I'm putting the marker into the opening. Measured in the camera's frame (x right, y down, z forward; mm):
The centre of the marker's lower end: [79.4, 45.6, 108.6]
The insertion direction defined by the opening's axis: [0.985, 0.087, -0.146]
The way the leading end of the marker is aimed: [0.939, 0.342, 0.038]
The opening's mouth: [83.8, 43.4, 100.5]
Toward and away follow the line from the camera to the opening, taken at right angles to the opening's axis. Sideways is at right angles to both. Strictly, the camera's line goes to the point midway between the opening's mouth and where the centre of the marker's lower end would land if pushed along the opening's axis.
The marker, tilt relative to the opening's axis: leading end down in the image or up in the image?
Down
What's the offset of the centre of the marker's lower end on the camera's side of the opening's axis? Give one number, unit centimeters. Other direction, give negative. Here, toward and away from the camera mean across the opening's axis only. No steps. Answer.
-0.8
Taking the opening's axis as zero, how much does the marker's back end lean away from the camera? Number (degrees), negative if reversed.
-15
